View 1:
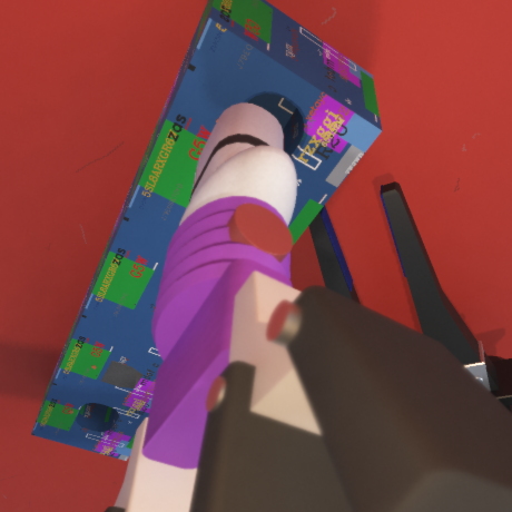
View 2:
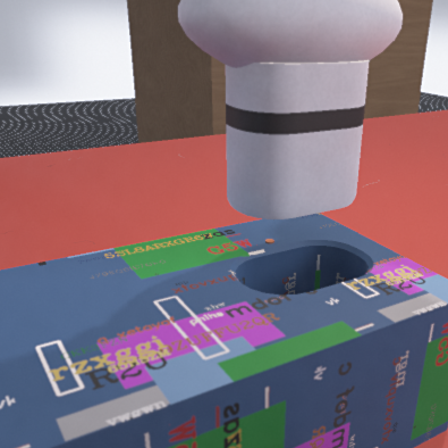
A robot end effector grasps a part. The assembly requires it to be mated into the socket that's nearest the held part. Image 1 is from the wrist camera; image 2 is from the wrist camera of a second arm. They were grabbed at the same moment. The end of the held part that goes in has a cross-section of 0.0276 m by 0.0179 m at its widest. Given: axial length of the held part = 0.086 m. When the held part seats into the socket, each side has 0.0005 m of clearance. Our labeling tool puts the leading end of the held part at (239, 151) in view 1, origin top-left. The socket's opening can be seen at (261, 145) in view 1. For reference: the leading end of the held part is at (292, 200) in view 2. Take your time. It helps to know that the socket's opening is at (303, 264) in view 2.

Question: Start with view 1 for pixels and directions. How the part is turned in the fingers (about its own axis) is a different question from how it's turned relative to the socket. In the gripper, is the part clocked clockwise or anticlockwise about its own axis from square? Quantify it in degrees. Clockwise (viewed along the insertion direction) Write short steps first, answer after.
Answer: Across its tip, its midline runs from (211, 135) to (267, 166)
Square in the fingers, that would run from (211, 135) to (267, 166)
So it's rolled about 0°
Final answer: 0°
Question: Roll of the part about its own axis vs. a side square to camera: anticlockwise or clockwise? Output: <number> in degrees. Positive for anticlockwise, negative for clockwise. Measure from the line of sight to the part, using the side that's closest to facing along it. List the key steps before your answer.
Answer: Across its tip, its midline runs from (211, 135) to (267, 166)
Square to the camera, that would run from (208, 146) to (270, 156)
So it's rolled about 21° clockwise
Final answer: -21
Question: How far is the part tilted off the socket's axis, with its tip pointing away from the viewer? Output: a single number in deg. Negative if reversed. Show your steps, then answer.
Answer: Tip at (239, 151)
50 mm back along its center line: (224, 278)
If it were straight, that would be at (224, 278)
The difference has a component of 0.0 px away from the viewer
At about 3.5 px/mm, that's 0.0 / 3.5 = 0.0 mm
Its back end leans asin(0.0 / 50) = 0° that way
Final answer: 0
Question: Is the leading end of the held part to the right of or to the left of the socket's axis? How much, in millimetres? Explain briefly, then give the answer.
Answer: Tip at (239, 151), socket at (261, 145)
Gap along the axis ≈ 11.4 mm
Pushed straight in, it lands at (242, 129)
Its miss has a component of 20.2 px to the left
Scale that way ≈ 3.52 px/mm
Offset = 20.2 / 3.52 = 5.7 mm
Final answer: left, 5.7 mm
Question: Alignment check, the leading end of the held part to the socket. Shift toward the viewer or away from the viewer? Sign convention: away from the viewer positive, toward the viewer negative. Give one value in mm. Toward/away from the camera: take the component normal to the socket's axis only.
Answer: 4.0
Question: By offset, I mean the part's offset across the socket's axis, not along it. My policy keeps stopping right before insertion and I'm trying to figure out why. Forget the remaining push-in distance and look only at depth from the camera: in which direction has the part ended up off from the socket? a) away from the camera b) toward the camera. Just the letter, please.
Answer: b
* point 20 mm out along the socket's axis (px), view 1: (257, 185)
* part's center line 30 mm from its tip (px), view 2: (299, 44)
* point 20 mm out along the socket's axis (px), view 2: (308, 169)
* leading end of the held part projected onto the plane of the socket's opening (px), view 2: (290, 251)
